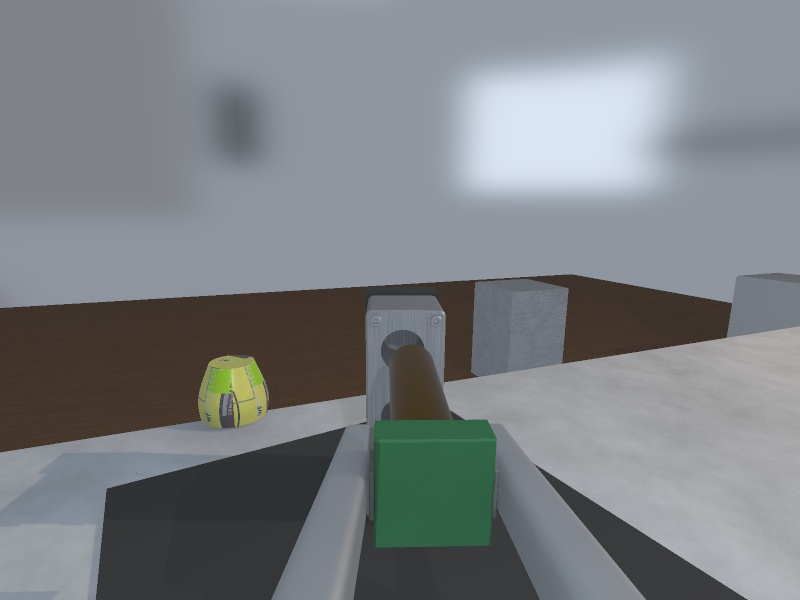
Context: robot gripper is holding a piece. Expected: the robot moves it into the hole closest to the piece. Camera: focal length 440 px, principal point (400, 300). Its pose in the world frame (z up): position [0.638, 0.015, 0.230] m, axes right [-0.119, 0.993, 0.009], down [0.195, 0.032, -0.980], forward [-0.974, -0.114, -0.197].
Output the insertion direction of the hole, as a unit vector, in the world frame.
[-0.99, -0.15, 0.00]

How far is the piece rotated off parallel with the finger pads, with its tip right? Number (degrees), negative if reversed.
0

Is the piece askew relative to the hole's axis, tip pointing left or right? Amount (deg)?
0°

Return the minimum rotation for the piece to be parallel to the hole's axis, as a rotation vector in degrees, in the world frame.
[0, 0, 0]

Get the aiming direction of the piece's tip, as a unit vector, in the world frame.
[-0.99, -0.15, 0.00]

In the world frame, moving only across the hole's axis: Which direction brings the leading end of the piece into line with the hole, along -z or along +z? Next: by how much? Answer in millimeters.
-z, 6 mm

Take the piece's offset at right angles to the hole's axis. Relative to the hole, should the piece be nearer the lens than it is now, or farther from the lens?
Farther

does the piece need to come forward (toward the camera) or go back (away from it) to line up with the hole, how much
back, 6 mm

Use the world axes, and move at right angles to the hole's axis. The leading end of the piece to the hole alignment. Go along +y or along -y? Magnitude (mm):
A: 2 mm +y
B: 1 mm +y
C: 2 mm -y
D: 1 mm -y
C

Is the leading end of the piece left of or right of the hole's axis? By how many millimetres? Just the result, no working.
right, 3 mm

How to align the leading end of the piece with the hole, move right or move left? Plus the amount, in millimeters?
left, 3 mm

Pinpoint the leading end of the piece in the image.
(411, 366)

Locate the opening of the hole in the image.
(402, 351)

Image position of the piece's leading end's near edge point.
(408, 344)

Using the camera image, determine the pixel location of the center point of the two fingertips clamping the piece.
(424, 444)

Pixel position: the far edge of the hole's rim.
(405, 371)

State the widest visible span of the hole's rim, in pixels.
44 px

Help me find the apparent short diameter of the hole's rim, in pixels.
42 px

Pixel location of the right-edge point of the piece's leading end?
(433, 362)

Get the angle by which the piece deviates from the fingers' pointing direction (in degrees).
0°

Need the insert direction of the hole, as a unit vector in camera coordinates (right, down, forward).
[-0.03, -0.20, 0.98]

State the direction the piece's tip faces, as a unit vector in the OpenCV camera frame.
[-0.03, -0.20, 0.98]

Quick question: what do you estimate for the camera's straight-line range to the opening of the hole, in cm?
24.4 cm

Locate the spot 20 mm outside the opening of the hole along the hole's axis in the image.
(404, 363)

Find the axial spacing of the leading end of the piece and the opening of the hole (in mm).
42 mm

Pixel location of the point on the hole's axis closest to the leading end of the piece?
(406, 379)

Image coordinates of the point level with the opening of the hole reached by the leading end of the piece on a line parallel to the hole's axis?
(406, 339)

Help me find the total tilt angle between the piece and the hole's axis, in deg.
0°
